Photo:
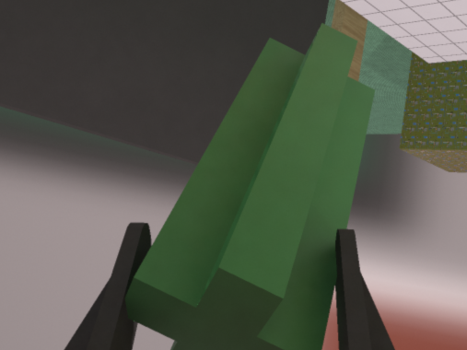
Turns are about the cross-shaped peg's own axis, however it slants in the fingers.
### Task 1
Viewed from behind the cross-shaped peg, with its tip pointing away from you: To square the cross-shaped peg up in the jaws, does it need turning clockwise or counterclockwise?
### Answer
counterclockwise
